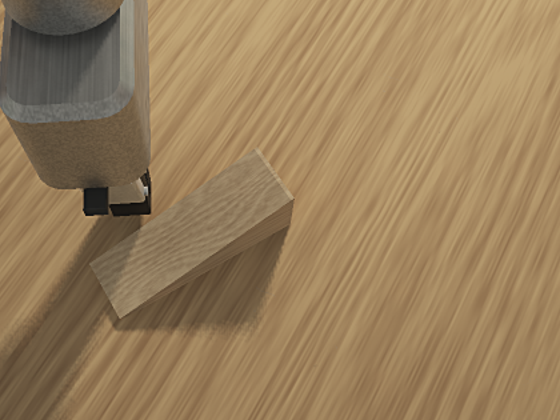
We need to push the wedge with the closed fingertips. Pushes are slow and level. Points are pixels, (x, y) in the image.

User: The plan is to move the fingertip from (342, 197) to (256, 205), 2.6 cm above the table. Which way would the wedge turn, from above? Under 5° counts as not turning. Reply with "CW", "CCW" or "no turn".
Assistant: no turn
